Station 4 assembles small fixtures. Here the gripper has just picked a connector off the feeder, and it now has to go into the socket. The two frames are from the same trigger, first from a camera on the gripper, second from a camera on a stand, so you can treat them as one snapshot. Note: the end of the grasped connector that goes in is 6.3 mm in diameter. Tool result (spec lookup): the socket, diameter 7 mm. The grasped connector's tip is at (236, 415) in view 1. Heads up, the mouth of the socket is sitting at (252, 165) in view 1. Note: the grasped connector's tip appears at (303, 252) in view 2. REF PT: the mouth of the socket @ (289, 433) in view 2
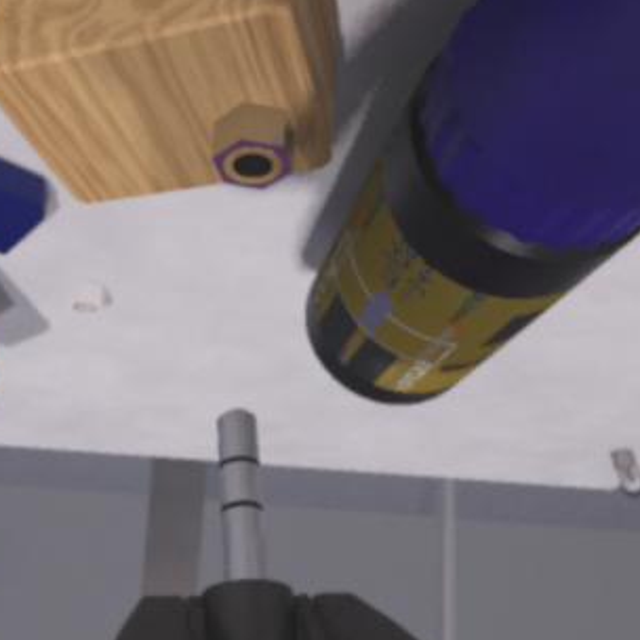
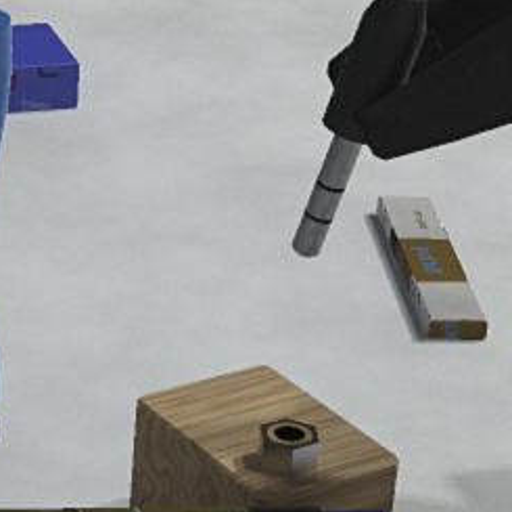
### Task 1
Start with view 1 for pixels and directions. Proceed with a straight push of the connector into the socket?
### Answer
No. Tilt the connector's rear end 6 deg left and 13 deg away from the camera, pivoting on its leading end. Shift the connector 1.1 mm toward the camera. Then push it straight in.

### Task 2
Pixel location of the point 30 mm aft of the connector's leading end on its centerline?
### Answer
(246, 594)

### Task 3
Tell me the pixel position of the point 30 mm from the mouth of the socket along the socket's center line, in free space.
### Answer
(241, 327)

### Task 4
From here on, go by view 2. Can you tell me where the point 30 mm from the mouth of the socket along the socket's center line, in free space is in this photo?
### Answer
(302, 313)

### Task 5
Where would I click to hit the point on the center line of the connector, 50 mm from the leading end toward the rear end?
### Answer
(386, 42)

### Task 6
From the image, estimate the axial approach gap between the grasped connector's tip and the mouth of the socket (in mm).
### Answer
44.8 mm

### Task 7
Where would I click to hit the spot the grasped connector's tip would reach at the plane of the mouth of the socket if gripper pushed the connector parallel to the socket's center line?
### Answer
(284, 434)

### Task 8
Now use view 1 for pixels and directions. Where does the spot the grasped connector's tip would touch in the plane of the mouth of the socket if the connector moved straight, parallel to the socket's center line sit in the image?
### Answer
(252, 169)
